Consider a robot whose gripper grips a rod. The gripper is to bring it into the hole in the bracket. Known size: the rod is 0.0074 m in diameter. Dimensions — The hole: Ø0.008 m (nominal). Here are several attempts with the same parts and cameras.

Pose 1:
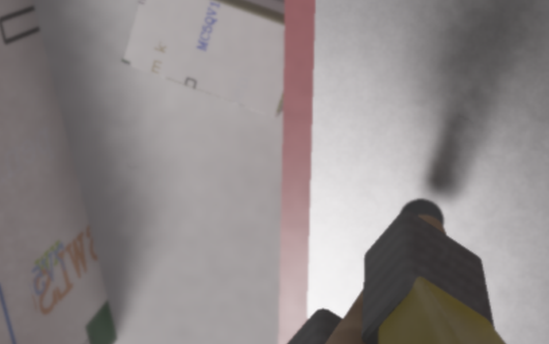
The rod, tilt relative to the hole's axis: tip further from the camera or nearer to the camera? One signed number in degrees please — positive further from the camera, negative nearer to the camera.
7
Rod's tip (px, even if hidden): (425, 236)
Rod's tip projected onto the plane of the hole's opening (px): (427, 214)
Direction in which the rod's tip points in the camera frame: [0.22, -0.03, 0.97]

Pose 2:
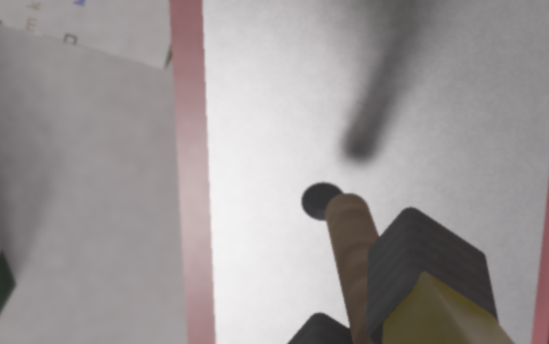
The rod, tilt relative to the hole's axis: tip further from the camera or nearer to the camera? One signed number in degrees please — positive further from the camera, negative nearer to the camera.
10
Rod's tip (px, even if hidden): (347, 213)
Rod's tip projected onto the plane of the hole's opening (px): (347, 184)
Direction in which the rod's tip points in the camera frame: [-0.15, -0.17, 0.97]

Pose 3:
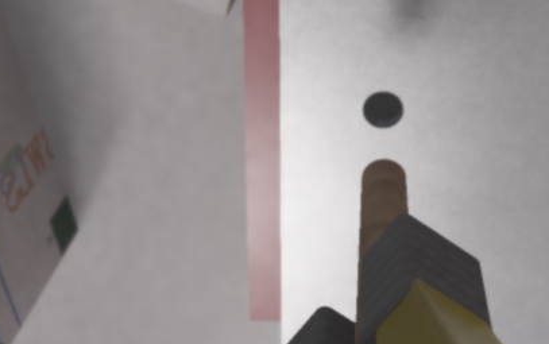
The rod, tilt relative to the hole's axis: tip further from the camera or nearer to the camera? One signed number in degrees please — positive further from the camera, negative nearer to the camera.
0
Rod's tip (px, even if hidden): (383, 177)
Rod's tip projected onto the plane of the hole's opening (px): (383, 110)
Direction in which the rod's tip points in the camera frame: [0.00, -0.31, 0.95]

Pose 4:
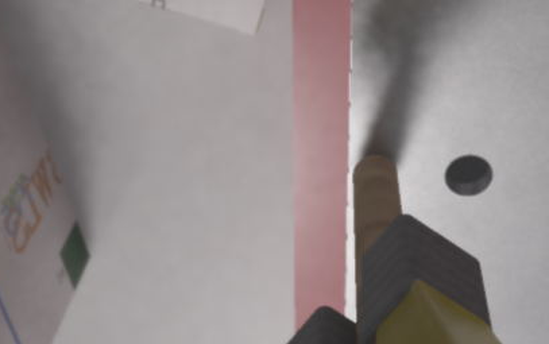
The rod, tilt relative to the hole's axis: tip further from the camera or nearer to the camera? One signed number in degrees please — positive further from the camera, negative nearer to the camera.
2
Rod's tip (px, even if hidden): (374, 173)
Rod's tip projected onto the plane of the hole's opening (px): (374, 172)
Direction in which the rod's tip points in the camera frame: [-0.04, -0.33, 0.94]

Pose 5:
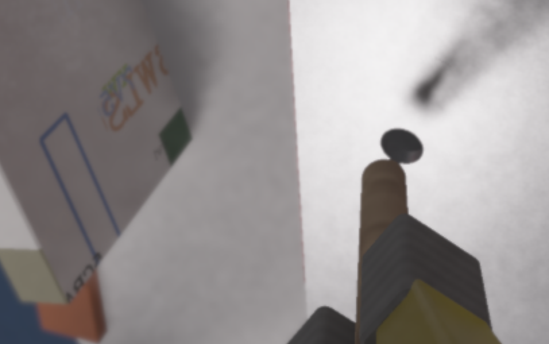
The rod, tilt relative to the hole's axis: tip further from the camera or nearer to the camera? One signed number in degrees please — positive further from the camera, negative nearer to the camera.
16
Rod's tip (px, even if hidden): (383, 177)
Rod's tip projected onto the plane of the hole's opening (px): (401, 135)
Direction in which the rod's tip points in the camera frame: [0.00, -0.31, 0.95]

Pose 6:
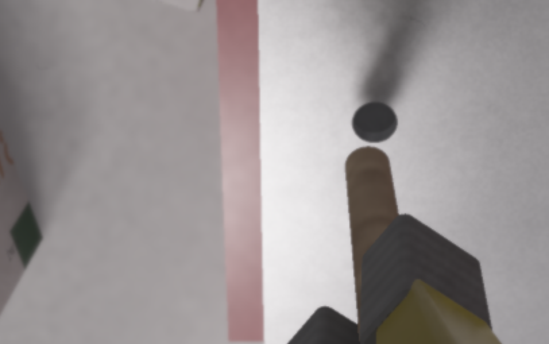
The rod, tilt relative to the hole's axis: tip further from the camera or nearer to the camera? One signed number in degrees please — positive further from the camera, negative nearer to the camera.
-3
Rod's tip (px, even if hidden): (367, 164)
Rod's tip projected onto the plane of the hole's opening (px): (365, 133)
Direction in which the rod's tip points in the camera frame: [-0.08, -0.38, 0.92]

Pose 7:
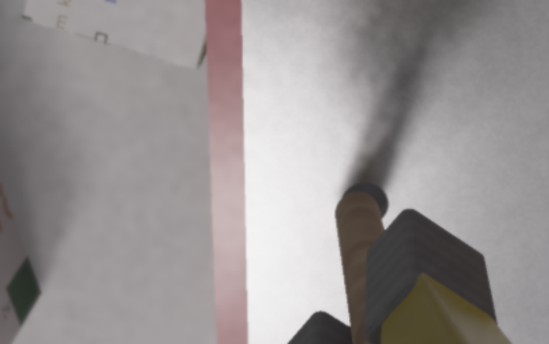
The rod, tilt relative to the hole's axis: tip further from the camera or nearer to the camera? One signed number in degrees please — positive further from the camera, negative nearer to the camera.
9
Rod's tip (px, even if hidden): (356, 212)
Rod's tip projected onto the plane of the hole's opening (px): (356, 209)
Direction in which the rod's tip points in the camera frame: [-0.11, -0.16, 0.98]
